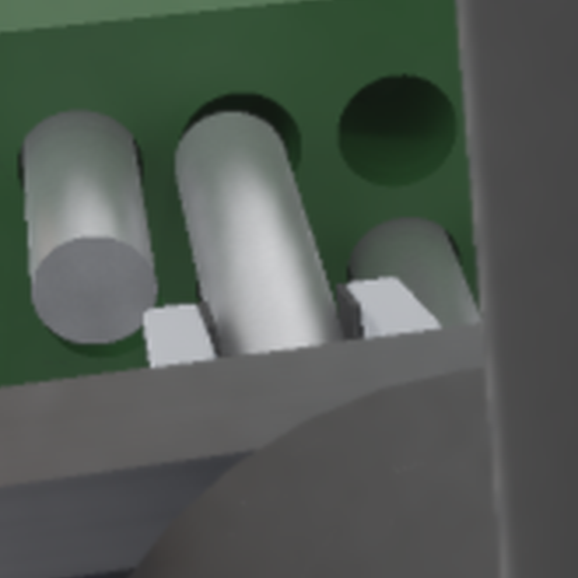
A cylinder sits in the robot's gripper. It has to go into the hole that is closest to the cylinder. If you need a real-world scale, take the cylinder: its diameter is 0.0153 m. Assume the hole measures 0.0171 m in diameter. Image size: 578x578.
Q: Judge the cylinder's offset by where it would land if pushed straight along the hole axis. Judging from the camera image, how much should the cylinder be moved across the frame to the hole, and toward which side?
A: 1.9 mm toward the right

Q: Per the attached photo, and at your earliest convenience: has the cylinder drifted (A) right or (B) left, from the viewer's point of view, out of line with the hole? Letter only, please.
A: B

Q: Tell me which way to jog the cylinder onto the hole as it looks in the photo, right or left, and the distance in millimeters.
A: Right, 1.9 millimeters
